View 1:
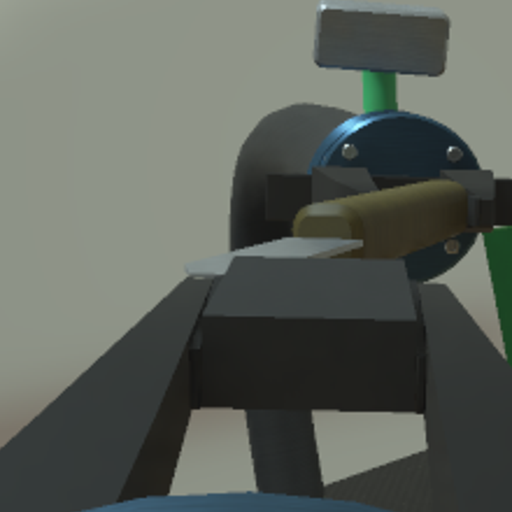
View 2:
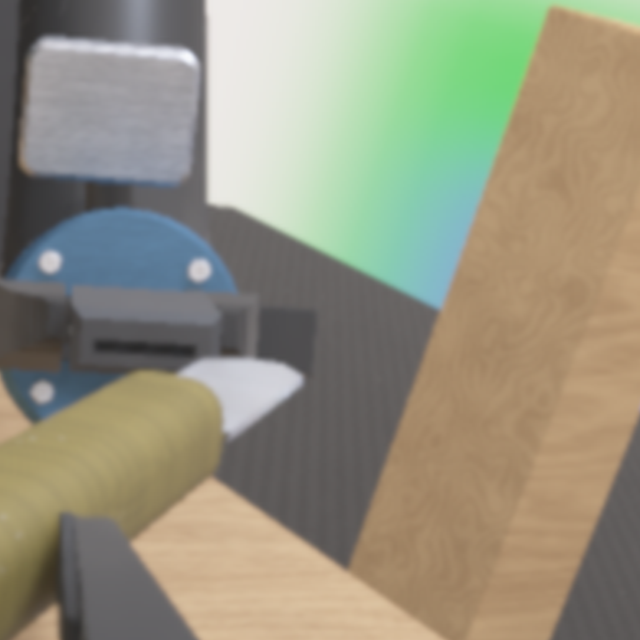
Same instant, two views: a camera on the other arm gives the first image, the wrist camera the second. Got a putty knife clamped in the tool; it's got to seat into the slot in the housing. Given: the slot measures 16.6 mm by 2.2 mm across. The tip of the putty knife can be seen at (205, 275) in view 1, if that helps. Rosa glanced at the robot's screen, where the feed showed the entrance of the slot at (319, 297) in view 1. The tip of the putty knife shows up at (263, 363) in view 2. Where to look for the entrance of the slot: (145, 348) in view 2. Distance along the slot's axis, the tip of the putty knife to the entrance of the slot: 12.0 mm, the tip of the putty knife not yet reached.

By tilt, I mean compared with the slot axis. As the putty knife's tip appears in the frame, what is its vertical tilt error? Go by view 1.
Tip tilted up

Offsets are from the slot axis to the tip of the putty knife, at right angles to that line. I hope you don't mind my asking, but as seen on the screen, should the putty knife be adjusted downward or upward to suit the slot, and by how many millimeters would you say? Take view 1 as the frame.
Downward, 0.8 mm

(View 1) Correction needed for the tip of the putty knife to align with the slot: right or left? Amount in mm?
right, 17.8 mm

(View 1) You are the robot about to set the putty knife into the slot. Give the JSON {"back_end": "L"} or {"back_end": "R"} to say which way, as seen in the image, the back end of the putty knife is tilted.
{"back_end": "R"}
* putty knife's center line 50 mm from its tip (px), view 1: (323, 242)
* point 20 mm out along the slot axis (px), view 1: (322, 270)
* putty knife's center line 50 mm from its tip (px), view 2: (170, 425)
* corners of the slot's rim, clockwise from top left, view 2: (94, 339), (196, 344), (195, 358), (93, 352)
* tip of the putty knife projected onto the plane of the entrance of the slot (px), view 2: (255, 353)
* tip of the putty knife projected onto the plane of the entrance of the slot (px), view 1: (195, 292)

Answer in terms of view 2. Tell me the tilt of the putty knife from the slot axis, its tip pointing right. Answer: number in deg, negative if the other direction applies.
20.1
